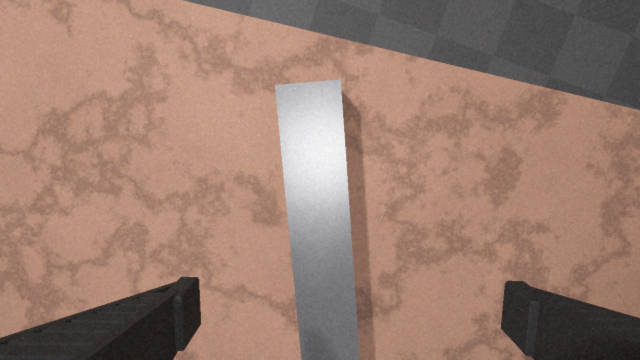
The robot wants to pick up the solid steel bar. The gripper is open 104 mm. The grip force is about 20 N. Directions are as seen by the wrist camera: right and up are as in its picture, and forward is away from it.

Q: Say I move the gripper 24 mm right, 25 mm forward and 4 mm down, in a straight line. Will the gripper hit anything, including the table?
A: No
